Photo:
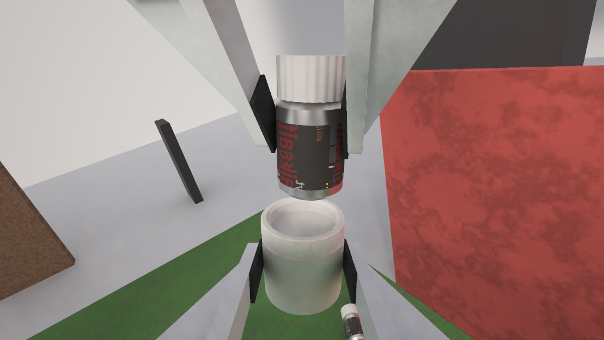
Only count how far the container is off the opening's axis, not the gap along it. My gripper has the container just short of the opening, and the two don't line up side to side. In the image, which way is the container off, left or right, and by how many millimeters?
Right, 2.5 mm
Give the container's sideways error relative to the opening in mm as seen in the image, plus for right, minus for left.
+2.5 mm
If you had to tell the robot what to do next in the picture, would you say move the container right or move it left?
I'd say move it left.
